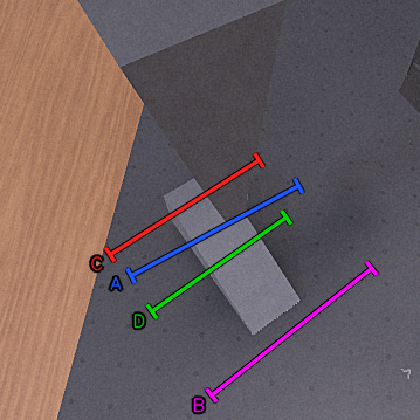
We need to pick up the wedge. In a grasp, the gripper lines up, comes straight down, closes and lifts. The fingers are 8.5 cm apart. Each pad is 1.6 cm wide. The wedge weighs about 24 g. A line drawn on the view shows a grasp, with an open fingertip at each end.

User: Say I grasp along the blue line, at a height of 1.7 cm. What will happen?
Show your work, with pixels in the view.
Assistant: Open fingertips: (131, 275) and (298, 185)
Way in: clear.
The fingers overlap it by 0.6 cm from their tips.
Width at the pads: 2.6 cm
Once gripped, the pads press on it about 5° from head-on.
Weight: about 24 g
Center of mass: (222, 238), 0.4 cm horizontally from the middle of where it's gripped
The pads can hold that.
Answer: It's held firmly, and lifts cleanly.
